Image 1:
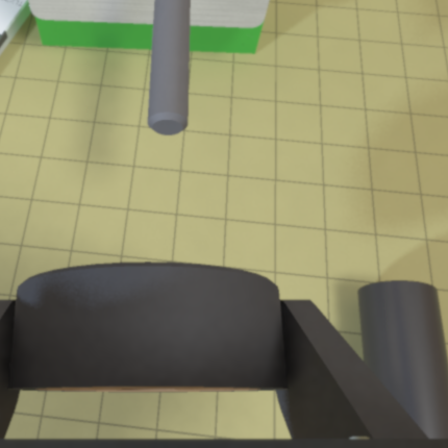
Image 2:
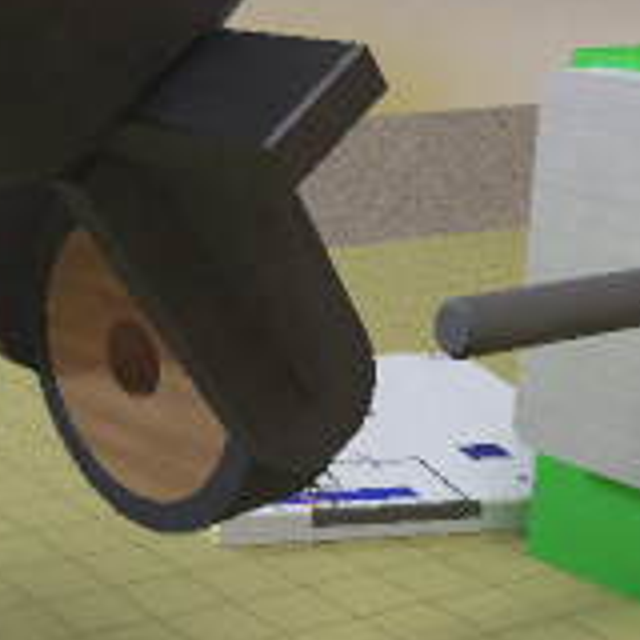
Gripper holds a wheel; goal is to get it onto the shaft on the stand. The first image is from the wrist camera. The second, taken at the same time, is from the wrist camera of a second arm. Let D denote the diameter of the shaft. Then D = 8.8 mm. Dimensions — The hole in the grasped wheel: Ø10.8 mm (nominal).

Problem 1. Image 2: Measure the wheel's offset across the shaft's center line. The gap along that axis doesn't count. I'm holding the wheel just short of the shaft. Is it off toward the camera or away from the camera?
It's off away from the camera.
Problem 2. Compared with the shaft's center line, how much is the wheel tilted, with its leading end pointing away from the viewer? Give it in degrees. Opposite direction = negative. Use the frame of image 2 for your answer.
+1
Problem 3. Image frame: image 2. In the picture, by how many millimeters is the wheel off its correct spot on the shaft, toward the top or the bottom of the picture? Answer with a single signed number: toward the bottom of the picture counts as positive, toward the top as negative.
-4.9 mm
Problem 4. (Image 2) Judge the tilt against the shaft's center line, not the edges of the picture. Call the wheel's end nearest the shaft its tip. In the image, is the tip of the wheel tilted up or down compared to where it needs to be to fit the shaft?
up
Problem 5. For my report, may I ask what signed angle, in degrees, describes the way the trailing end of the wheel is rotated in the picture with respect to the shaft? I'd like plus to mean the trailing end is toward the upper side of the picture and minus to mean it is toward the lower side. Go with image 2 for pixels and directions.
-5°
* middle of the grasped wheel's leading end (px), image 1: [147, 290]
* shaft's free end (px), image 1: [167, 127]
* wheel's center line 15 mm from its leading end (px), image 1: [147, 379]
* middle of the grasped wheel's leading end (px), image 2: [232, 330]
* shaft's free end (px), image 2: [450, 330]
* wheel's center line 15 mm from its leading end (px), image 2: [142, 356]
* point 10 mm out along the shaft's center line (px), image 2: [396, 339]
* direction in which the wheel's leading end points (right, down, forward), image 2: [0.83, -0.23, 0.51]
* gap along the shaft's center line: 36.8 mm
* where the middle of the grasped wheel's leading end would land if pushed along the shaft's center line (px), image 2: [439, 297]
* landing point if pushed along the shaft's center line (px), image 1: [156, 116]
